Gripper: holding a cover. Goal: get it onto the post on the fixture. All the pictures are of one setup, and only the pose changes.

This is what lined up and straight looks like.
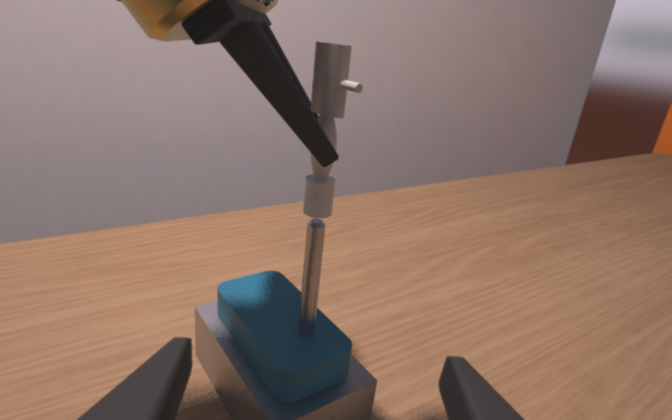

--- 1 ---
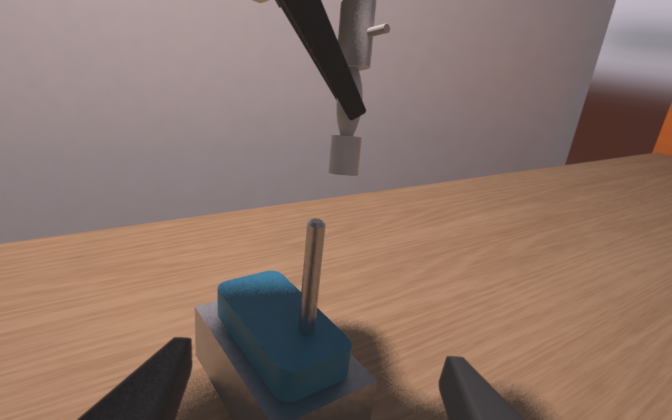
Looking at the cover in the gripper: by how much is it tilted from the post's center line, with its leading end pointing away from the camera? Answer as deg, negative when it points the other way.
-14
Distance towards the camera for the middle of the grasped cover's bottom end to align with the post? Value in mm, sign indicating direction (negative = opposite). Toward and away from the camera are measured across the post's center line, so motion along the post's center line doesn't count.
-0.3
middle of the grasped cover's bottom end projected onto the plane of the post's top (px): (337, 223)
